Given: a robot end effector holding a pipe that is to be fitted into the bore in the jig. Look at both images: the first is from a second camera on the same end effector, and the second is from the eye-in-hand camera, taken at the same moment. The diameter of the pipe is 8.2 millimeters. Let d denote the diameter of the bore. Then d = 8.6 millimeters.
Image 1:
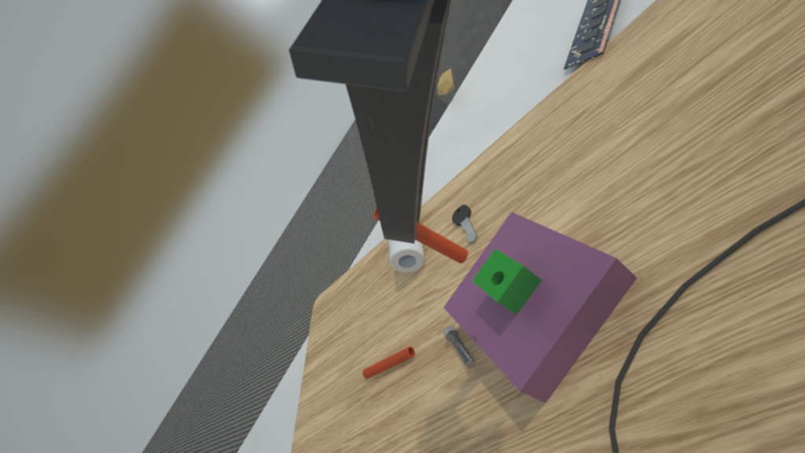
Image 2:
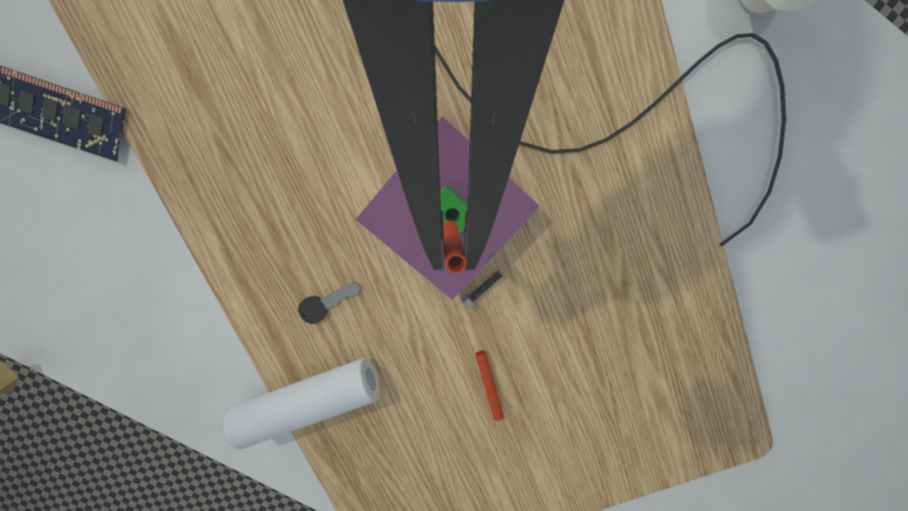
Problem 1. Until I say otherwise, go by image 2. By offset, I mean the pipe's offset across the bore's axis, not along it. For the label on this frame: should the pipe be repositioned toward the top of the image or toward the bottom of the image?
Top

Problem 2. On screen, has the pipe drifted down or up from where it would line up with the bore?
Down

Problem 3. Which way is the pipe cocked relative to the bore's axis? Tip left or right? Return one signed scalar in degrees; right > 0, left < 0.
-3

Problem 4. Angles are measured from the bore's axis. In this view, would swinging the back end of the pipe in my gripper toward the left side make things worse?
No

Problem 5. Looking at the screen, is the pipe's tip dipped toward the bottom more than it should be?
No

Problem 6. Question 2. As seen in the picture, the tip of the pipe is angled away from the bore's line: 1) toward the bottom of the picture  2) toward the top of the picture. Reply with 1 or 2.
2
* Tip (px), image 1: x=462, y=256
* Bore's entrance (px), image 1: x=497, y=278
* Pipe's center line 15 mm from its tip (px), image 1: x=441, y=244
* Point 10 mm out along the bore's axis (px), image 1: x=486, y=270
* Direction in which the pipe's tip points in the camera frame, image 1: [0.78, 0.43, 0.45]
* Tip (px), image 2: x=450, y=228
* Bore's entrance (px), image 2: x=452, y=215
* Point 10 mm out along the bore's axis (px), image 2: x=452, y=218
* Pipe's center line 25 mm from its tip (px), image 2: x=452, y=242
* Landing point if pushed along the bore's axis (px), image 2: x=450, y=220
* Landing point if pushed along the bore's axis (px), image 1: x=493, y=277

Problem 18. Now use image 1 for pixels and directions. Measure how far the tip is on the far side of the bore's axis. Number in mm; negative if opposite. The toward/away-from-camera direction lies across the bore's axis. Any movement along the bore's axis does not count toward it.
+2.7

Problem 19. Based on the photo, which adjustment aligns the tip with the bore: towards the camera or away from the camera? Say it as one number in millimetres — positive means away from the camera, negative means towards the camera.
-2.7
